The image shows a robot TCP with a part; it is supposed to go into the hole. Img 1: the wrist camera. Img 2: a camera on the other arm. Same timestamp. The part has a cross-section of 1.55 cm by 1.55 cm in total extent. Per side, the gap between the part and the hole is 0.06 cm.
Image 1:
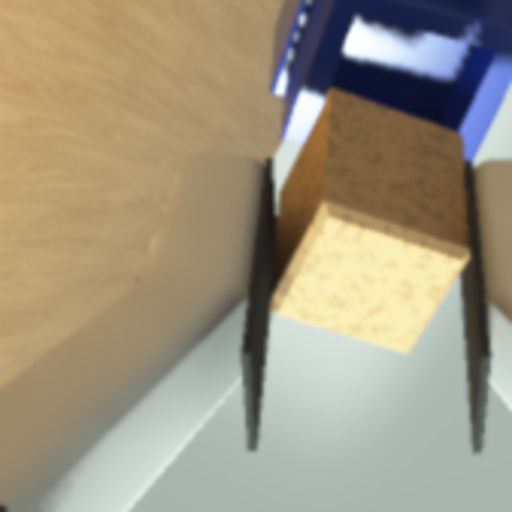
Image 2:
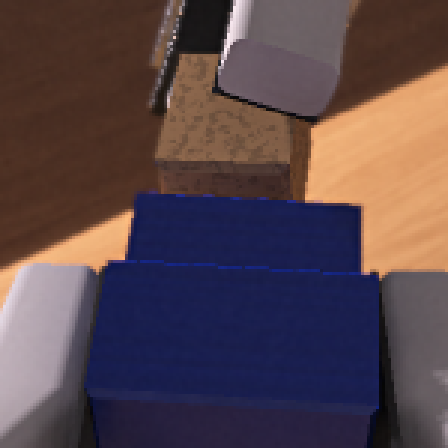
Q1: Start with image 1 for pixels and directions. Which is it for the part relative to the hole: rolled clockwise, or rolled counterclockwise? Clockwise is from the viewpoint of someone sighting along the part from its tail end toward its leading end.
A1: clockwise

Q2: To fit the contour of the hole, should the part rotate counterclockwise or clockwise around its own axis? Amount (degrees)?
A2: 5 degrees counterclockwise

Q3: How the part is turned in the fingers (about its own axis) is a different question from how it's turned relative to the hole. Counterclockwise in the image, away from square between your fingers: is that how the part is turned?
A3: No

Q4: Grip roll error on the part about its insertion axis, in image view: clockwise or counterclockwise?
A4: clockwise

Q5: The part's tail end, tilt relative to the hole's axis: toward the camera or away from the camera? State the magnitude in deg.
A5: 4 degrees toward
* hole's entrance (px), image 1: (404, 89)
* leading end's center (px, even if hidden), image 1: (369, 159)
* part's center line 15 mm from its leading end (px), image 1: (368, 250)
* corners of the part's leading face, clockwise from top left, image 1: (336, 92), (451, 133), (400, 220), (290, 183)
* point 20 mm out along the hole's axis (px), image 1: (411, 209)
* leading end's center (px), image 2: (227, 213)
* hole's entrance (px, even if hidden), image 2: (249, 263)
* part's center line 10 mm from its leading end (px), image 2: (238, 153)
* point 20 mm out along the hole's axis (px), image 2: (261, 131)
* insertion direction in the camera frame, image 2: [-0.08, 0.77, -0.63]
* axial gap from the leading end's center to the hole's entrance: 10 mm
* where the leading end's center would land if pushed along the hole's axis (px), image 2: (220, 279)
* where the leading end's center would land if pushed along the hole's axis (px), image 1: (368, 104)

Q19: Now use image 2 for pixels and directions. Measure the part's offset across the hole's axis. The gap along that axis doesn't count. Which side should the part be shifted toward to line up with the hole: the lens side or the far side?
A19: the lens side

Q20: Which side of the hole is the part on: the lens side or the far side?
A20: the far side
